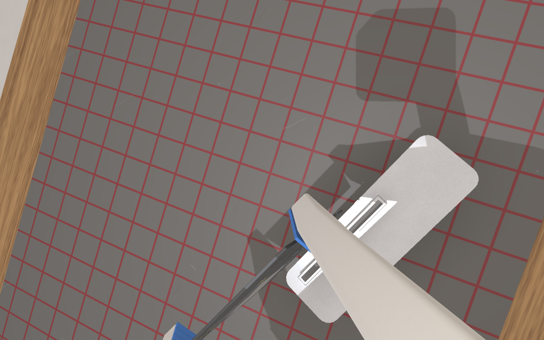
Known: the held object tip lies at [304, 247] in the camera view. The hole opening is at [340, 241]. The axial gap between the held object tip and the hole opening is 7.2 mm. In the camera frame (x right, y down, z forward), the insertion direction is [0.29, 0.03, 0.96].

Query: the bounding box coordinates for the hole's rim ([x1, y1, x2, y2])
[300, 199, 383, 282]
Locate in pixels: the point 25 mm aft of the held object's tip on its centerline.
[288, 259]
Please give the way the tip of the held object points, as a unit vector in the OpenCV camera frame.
[0.35, -0.01, 0.94]
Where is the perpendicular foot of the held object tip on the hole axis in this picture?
[339, 244]
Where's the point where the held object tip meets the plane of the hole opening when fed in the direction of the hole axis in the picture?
[307, 244]
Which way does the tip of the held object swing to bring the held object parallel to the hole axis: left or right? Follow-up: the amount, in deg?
4° left
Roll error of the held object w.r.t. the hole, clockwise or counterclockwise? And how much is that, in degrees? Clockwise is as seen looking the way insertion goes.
1° clockwise
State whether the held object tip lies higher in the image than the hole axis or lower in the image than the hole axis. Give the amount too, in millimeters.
2 mm lower
